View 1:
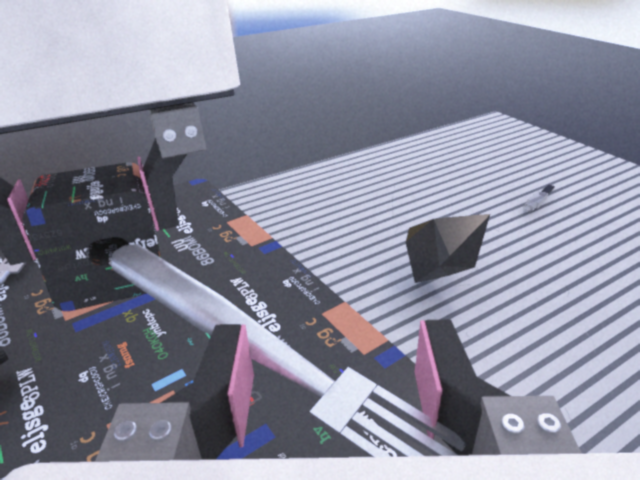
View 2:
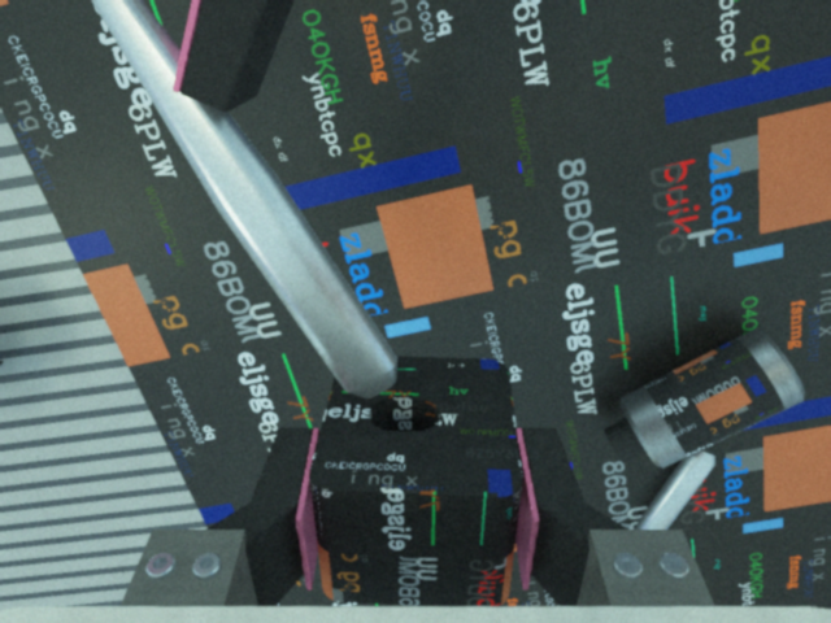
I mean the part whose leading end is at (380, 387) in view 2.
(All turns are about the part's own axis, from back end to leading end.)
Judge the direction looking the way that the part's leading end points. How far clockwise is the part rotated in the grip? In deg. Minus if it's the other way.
4

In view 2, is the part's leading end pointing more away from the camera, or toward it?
away

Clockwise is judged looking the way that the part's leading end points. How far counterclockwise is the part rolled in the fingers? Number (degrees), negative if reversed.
-4
